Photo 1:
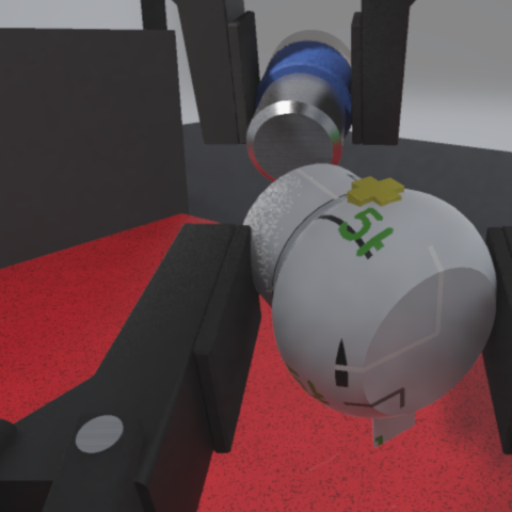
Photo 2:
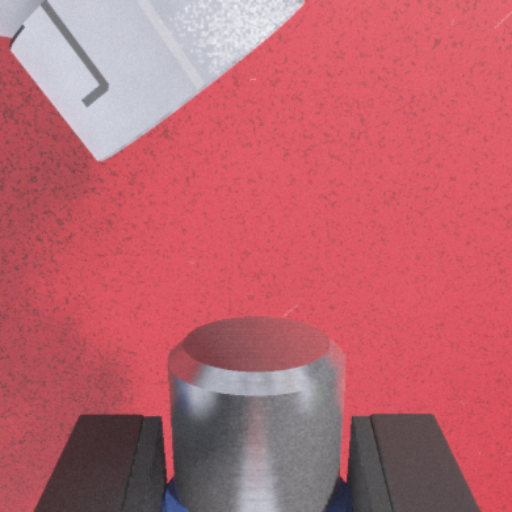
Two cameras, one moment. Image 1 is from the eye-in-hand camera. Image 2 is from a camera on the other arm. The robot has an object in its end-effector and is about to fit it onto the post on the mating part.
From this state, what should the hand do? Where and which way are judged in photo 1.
Tilt the object's tail end 33° left and 13° away from the camera, pivoting on its leading end. Move the object 7 mm left and 1 mm toward the camera. Then push it straight on.
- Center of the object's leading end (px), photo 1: (308, 233)
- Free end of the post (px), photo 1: (293, 149)
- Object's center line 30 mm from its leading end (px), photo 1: (403, 316)
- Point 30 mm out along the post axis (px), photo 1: (273, 221)
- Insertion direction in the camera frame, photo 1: [0.00, -0.54, 0.84]
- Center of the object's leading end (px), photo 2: (198, 82)
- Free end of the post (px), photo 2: (256, 341)
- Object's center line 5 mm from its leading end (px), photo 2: (171, 41)
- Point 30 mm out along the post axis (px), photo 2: (255, 81)
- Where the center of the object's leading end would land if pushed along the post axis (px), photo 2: (207, 333)
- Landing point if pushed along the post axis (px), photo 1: (321, 160)

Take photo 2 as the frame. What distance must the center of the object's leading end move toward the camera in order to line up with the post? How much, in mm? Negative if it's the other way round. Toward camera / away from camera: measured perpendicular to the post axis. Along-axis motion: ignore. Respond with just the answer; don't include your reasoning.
3

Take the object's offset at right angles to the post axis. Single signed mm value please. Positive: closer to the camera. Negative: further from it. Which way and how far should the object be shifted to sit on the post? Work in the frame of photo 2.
3
